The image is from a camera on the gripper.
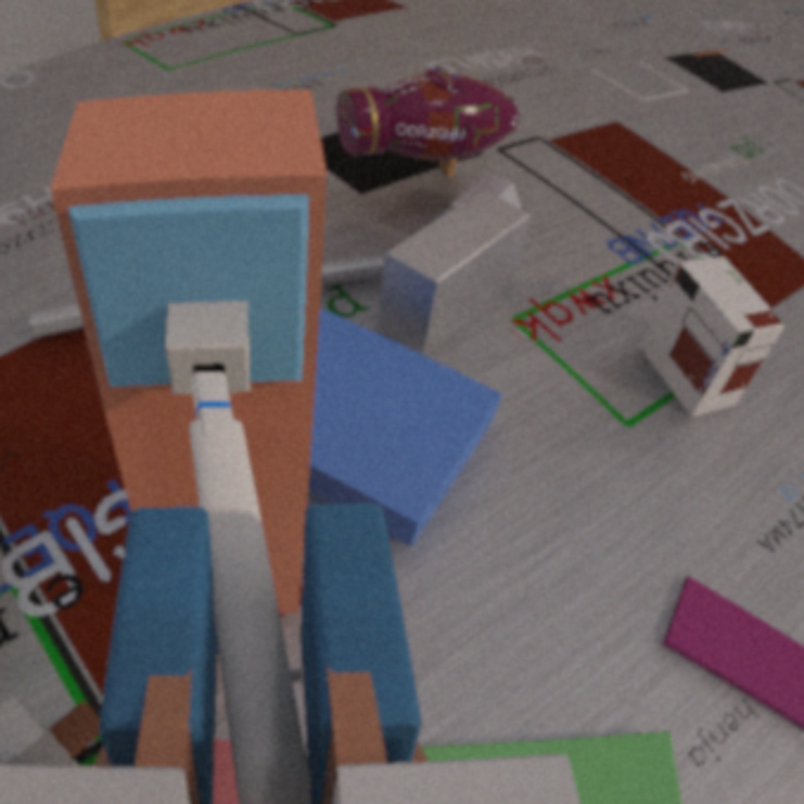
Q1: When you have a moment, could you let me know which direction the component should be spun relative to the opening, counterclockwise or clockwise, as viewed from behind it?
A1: Counterclockwise
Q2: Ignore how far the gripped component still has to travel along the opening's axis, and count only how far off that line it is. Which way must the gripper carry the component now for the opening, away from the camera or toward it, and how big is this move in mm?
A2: Away from the camera, 3 mm.
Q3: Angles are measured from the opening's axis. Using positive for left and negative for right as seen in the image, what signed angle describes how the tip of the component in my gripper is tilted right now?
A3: 8°
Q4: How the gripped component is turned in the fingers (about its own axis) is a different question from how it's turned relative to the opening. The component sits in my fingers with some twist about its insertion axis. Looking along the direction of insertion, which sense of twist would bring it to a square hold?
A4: Counterclockwise
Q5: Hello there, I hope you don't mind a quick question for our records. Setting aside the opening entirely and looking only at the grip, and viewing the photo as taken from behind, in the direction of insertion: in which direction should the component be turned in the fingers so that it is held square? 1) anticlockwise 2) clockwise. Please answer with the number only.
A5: 1
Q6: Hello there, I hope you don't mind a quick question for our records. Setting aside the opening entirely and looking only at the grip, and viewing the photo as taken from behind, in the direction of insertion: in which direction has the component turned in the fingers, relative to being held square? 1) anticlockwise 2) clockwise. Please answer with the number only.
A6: 2
